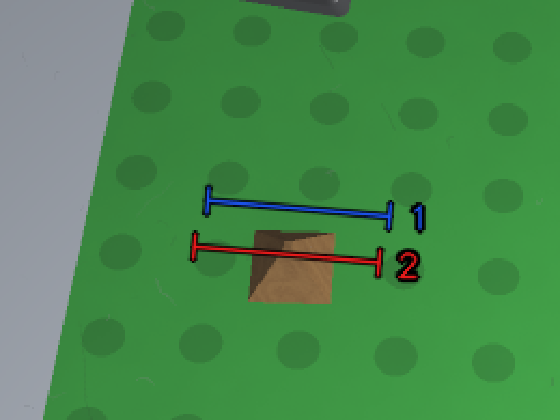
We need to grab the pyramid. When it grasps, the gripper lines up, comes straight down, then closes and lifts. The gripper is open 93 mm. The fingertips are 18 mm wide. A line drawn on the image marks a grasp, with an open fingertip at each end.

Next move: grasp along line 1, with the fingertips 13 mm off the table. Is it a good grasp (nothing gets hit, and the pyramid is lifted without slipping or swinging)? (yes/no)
no
